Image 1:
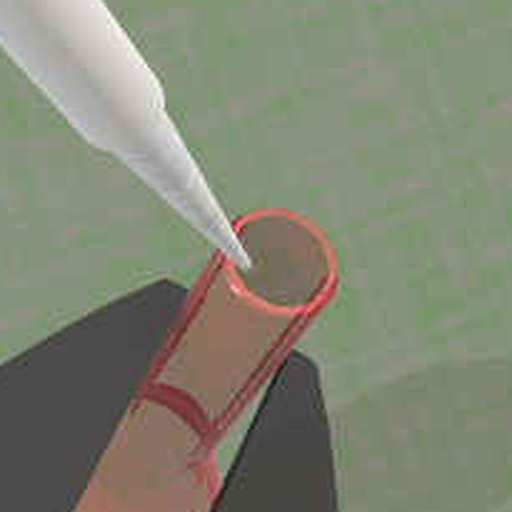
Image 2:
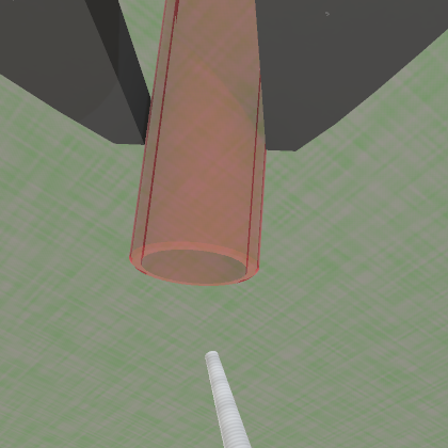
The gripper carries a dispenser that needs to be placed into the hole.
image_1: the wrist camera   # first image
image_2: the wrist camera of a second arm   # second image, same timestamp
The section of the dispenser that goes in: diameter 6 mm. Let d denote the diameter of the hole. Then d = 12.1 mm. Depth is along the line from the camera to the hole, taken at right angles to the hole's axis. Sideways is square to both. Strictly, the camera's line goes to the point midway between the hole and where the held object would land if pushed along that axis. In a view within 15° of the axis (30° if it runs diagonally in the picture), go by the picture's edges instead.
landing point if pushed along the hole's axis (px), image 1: (214, 312)
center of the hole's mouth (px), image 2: (194, 267)
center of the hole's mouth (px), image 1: (280, 260)
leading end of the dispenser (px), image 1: (246, 265)

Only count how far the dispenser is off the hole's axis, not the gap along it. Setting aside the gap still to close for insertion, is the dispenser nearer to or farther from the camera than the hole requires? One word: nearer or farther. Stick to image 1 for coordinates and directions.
nearer
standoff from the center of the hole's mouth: 12.1 mm
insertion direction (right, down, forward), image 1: [-0.24, 0.54, 0.81]
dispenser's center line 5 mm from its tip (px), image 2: (223, 398)
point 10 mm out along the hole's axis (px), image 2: (185, 354)

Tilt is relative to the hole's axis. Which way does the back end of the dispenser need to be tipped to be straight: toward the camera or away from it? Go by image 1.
The back end needs to be tipped away from the camera.
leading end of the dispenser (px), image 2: (211, 355)
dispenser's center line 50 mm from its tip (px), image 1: (124, 112)
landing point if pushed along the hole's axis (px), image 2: (221, 235)

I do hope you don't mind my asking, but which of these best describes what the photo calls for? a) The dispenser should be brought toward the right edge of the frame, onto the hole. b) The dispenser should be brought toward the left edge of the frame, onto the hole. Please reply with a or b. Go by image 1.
a

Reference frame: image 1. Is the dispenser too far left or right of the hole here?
left
